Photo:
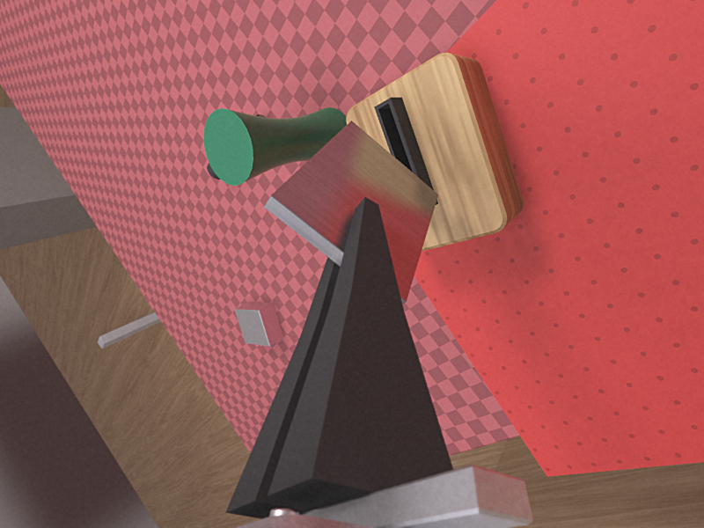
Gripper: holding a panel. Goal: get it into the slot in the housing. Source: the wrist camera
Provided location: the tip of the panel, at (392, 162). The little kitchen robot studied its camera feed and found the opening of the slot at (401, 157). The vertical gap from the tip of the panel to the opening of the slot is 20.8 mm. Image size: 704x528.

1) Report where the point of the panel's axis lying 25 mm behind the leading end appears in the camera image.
(380, 181)
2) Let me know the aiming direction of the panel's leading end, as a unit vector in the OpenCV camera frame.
[0.30, -0.56, 0.77]
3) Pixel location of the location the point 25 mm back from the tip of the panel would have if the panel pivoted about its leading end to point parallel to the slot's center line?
(366, 169)
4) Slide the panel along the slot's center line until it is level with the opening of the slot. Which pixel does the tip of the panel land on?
(410, 157)
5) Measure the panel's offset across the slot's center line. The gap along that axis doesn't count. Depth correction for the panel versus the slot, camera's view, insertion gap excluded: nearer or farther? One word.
farther
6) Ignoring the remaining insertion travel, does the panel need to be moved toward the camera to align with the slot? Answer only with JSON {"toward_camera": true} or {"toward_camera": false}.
{"toward_camera": false}
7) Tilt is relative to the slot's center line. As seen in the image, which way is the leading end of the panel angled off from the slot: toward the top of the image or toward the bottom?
top
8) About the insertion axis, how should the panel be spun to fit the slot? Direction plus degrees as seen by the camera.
CW 23°
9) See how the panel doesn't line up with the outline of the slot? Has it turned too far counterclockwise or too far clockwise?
counterclockwise
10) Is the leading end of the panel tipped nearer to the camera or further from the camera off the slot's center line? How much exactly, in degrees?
12° further
